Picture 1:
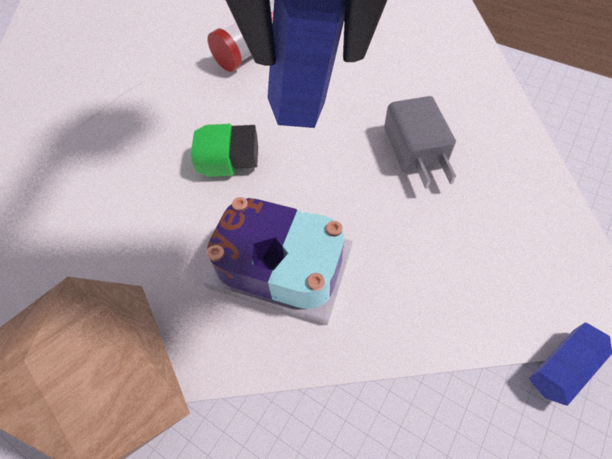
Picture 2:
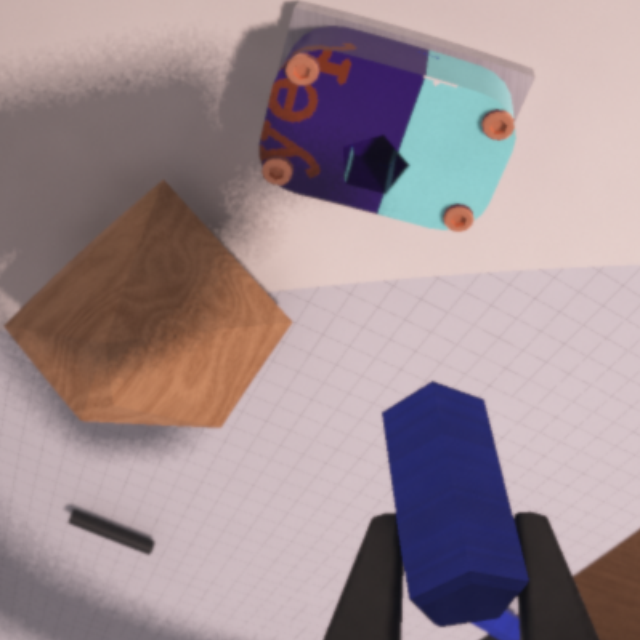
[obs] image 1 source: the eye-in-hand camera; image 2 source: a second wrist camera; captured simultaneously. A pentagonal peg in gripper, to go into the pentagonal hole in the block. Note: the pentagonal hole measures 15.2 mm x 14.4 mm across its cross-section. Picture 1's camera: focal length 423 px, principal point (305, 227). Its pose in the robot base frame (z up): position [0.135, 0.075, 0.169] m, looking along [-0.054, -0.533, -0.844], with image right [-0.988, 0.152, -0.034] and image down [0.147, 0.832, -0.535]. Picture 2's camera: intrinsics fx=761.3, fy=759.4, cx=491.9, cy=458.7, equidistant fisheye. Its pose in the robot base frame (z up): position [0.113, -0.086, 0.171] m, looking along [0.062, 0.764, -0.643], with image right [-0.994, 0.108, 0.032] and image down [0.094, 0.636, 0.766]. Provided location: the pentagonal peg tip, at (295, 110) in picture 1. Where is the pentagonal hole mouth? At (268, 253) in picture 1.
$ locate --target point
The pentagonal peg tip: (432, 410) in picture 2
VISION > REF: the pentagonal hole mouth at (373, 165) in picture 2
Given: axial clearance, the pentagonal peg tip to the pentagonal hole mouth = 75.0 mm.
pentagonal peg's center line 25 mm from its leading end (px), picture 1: (309, 23)
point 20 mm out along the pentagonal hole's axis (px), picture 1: (262, 226)
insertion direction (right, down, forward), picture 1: [0.03, 0.53, 0.84]
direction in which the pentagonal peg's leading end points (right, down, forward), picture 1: [-0.13, 0.46, 0.88]
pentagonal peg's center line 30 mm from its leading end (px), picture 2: (468, 596)
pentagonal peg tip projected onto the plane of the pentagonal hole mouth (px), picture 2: (441, 165)
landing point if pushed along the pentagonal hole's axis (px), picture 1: (305, 252)
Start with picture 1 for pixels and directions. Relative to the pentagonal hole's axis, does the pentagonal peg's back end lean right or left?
right
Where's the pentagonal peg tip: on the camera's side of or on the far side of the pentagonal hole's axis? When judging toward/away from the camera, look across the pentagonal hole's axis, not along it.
camera's side
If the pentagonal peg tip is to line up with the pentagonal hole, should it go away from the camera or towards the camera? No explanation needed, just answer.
away
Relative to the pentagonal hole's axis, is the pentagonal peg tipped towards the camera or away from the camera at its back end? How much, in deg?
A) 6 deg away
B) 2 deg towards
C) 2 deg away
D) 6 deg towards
D
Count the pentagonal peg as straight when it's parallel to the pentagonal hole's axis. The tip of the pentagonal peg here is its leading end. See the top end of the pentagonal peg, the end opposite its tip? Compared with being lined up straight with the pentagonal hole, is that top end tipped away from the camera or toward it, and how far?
Toward the camera, 6 degrees.
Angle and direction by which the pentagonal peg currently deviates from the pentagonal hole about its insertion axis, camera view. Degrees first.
19° counterclockwise
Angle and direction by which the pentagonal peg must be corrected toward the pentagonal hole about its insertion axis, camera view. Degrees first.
19° clockwise
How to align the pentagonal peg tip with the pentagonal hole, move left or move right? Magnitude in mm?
left, 15.0 mm
